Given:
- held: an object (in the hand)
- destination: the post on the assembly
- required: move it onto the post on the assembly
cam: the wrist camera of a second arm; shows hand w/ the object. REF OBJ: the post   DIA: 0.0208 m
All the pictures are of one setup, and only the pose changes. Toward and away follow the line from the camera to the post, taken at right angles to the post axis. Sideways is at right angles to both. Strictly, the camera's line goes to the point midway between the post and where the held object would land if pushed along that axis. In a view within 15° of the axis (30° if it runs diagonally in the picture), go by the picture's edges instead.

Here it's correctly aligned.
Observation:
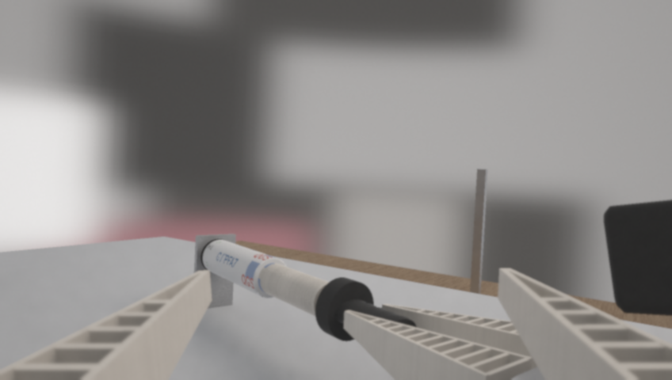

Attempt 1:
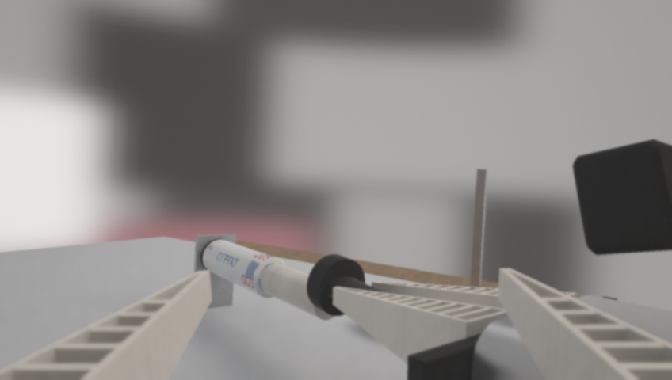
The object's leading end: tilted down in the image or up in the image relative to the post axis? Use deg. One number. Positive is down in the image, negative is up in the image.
-4

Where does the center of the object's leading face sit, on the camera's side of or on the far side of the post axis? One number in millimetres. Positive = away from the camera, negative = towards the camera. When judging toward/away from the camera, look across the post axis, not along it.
-5.3

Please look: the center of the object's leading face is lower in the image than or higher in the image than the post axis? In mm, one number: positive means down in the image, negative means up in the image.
-10.6

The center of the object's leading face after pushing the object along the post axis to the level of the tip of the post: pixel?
[328, 281]

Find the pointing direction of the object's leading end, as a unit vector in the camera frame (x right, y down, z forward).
[-0.59, -0.11, 0.80]

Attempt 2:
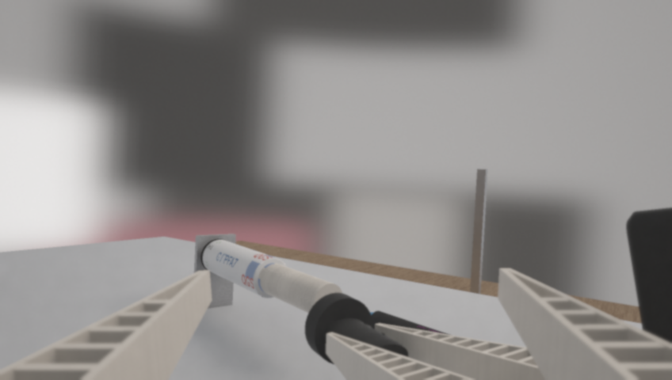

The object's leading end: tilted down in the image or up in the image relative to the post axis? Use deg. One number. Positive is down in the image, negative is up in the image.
-4

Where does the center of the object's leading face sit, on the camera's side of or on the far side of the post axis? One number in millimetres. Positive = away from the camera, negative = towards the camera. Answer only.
-13.8

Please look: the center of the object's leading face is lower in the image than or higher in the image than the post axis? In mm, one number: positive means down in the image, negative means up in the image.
9.5

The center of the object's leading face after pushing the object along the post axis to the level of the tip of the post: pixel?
[304, 310]

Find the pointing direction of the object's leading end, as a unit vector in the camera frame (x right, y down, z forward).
[-0.47, -0.02, 0.88]

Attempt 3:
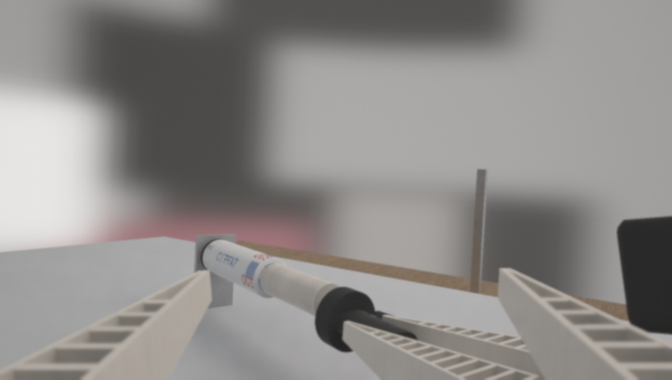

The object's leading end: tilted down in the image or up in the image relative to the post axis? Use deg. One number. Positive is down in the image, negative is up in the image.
-1

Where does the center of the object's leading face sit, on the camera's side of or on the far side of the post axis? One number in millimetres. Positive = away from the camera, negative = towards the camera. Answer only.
-1.1

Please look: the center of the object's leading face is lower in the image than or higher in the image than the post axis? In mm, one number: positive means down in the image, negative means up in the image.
4.7

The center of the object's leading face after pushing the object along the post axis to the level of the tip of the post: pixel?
[324, 309]

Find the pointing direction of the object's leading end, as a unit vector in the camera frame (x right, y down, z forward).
[-0.59, -0.05, 0.80]
